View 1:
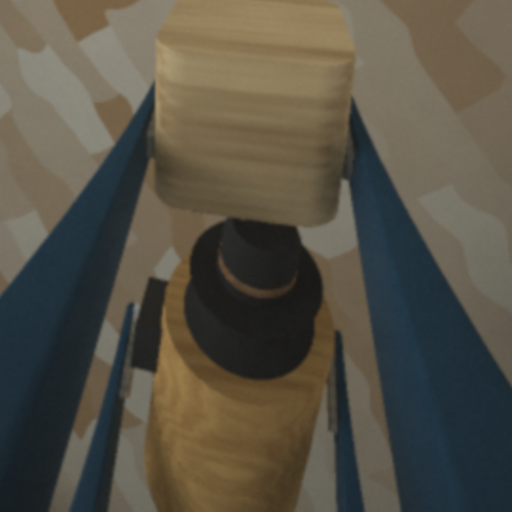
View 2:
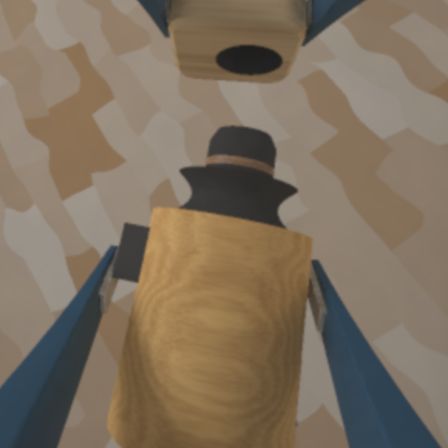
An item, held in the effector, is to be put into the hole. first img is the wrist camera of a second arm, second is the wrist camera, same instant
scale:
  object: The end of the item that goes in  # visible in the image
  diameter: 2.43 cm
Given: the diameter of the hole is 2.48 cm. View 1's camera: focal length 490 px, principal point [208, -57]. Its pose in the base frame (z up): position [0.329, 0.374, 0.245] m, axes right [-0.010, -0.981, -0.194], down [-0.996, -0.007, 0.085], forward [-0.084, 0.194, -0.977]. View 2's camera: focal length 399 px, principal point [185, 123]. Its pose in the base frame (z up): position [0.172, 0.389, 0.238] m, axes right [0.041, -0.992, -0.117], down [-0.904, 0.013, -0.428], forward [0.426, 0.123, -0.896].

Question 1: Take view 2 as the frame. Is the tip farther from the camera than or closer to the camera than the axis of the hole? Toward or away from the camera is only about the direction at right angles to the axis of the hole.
farther
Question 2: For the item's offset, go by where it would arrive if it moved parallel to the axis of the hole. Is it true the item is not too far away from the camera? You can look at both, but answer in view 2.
No
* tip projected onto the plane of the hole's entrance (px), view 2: [248, 68]
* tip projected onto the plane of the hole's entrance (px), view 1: [270, 145]
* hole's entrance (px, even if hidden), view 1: [268, 158]
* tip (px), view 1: [264, 223]
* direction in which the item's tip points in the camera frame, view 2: [0.19, -0.94, 0.29]
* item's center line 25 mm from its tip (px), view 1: [252, 289]
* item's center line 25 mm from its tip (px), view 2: [233, 202]
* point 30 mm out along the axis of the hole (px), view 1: [261, 248]
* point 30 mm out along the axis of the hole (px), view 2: [244, 138]
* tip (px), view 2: [244, 134]
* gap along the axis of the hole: 27 mm
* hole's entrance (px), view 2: [248, 61]
